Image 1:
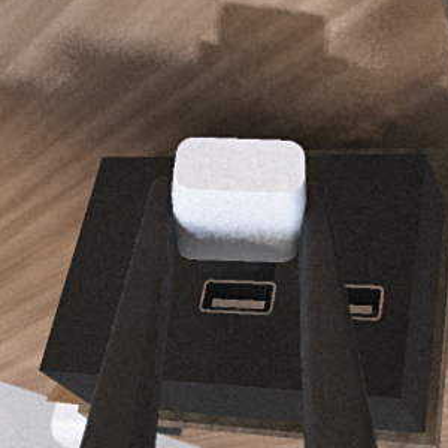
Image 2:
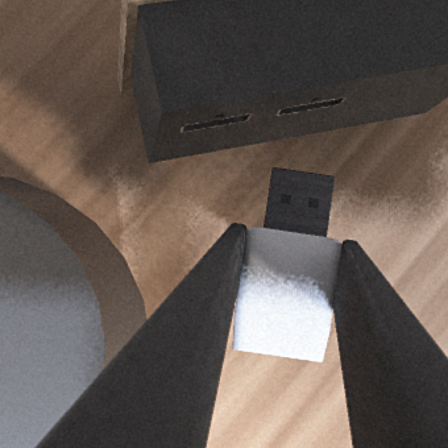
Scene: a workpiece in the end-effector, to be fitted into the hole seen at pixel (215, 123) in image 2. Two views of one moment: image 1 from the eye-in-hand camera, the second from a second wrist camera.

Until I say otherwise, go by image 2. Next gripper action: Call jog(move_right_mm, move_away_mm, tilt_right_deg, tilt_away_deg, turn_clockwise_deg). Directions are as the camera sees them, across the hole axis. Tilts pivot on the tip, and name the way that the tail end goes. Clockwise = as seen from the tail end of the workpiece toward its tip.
jog(-14.0, -3.1, 21, 4, 9)
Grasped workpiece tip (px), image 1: [236, 267]
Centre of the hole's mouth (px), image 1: [342, 301]
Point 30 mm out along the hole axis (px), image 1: [287, 219]
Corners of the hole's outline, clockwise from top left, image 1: [309, 285], [381, 288], [378, 318], [304, 314]
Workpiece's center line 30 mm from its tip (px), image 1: [239, 181]
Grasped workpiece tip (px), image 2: [303, 173]
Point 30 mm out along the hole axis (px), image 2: [250, 279]
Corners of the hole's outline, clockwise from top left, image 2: [184, 125], [250, 114], [246, 120], [181, 131]
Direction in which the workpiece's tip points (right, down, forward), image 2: [0.14, -0.98, 0.11]
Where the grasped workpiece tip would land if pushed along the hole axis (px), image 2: [288, 110]
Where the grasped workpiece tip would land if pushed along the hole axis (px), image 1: [261, 297]

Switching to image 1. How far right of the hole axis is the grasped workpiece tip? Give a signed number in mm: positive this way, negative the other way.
-14.1

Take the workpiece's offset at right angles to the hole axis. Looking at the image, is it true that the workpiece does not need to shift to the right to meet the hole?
No
